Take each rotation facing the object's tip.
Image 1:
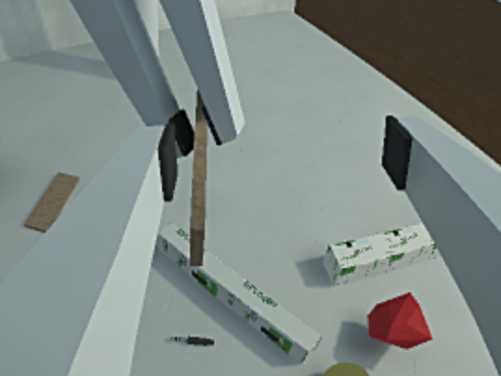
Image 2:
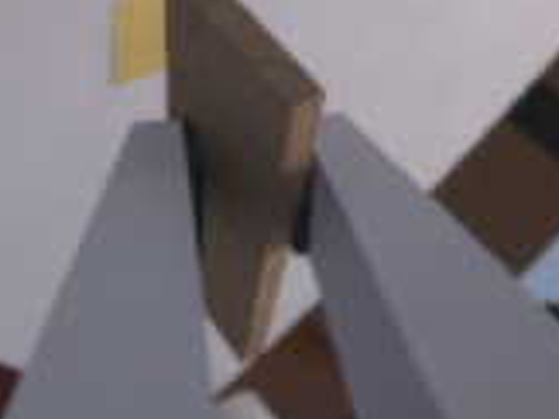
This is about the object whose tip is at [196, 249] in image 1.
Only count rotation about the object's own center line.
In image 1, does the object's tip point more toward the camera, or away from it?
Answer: Toward
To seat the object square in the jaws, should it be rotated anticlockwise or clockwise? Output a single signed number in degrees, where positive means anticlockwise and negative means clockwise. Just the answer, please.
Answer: 30
